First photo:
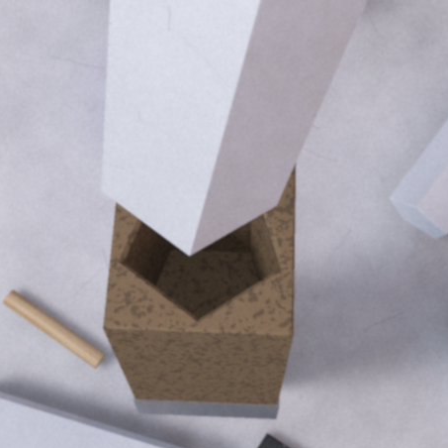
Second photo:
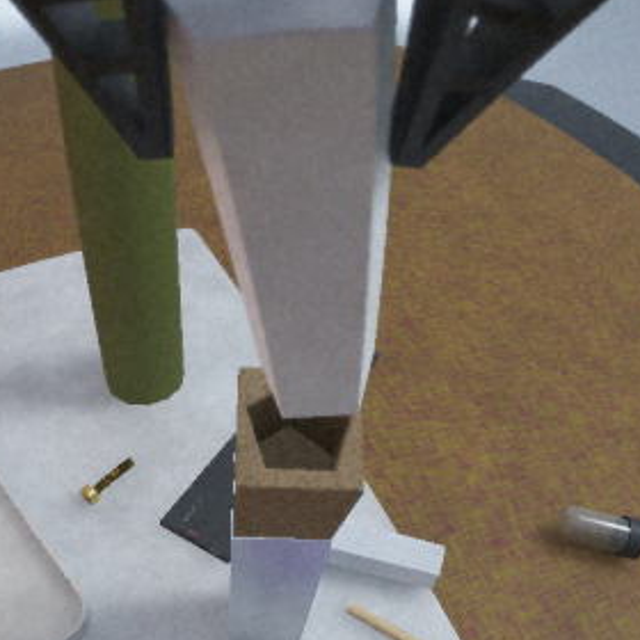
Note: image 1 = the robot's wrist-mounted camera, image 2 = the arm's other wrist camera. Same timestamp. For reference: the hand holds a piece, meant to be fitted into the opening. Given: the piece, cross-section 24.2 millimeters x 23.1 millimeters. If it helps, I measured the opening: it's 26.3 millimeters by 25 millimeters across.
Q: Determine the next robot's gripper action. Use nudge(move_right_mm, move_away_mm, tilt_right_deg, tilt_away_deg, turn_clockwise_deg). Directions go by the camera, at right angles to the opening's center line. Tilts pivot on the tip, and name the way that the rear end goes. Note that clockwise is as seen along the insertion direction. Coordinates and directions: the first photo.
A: nudge(1.1, 1.2, -10, -2, 2)
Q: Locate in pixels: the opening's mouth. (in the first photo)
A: [203, 240]
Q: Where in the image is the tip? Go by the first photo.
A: [190, 175]
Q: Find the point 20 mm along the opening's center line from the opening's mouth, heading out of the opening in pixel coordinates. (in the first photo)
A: [198, 182]
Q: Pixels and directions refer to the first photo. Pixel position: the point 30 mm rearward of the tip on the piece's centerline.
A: [225, 26]
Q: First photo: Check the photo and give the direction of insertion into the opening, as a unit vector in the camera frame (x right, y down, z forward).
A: [0.00, 0.36, 0.93]
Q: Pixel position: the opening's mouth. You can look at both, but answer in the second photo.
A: [300, 425]
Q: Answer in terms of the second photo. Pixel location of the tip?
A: [317, 371]
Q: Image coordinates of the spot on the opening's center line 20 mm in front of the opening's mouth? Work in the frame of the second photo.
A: [310, 386]
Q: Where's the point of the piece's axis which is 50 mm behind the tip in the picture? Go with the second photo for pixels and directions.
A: [303, 203]
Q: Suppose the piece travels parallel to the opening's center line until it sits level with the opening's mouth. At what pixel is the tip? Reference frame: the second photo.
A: [303, 420]
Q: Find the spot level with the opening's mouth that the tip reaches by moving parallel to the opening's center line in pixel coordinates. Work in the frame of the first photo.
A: [197, 247]
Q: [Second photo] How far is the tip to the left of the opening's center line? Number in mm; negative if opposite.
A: -0.6
